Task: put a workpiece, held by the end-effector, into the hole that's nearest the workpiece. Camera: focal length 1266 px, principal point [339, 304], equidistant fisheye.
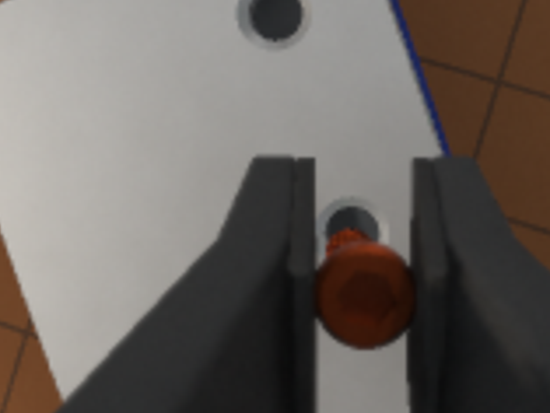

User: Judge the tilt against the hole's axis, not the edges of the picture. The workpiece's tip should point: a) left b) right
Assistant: b
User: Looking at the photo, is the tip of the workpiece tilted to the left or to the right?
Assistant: To the left.
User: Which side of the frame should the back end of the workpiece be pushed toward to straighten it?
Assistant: Left
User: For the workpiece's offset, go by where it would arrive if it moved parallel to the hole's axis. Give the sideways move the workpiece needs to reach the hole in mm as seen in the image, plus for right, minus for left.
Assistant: -1.2 mm
